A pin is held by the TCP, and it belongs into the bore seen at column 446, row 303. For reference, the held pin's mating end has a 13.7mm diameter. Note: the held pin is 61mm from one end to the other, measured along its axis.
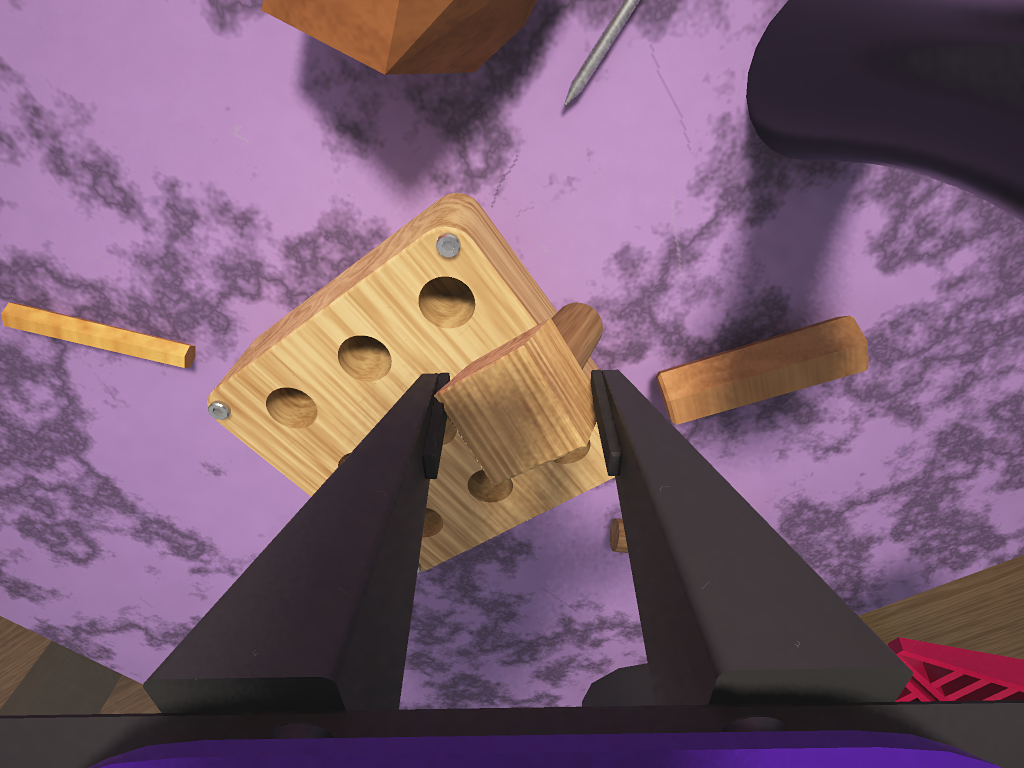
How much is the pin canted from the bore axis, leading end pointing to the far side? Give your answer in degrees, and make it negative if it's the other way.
10
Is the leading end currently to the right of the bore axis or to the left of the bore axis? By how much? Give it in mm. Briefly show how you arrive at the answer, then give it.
Leading end at (577, 327), bore at (446, 303)
Gap along the axis ≈ 2.6 mm
Pushed straight in, it lands at (576, 323)
Its miss has a component of 130.0 px right
Scale that way ≈ 3.65 px/mm
Offset = 130.0 / 3.65 = 35.6 mm
Answer: 35.6 mm right
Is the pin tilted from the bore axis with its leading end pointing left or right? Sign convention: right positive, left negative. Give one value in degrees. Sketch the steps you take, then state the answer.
Leading end at (577, 327)
50 mm back along its center line: (524, 397)
If it were straight, that would be at (602, 443)
The difference has a component of 78.9 px left
At about 5.11 px/mm, that's 78.9 / 5.11 = 15.4 mm
Its tail end leans asin(15.4 / 50) = 18° that way, so its leading end points right
Answer: 18
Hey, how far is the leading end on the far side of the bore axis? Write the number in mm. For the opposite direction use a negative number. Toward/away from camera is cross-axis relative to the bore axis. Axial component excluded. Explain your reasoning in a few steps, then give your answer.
Leading end at (577, 327), bore at (446, 303)
Gap along the axis ≈ 2.6 mm
Pushed straight in, it lands at (576, 323)
Its miss has a component of 19.2 px to the far side
Scale that way ≈ 3.32 px/mm
Offset = 19.2 / 3.32 = 5.8 mm
Answer: 5.8
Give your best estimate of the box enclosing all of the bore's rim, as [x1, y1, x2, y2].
[418, 276, 475, 328]
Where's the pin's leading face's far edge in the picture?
(575, 350)
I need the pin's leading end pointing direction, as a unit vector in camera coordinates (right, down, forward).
[0.30, -0.37, 0.88]
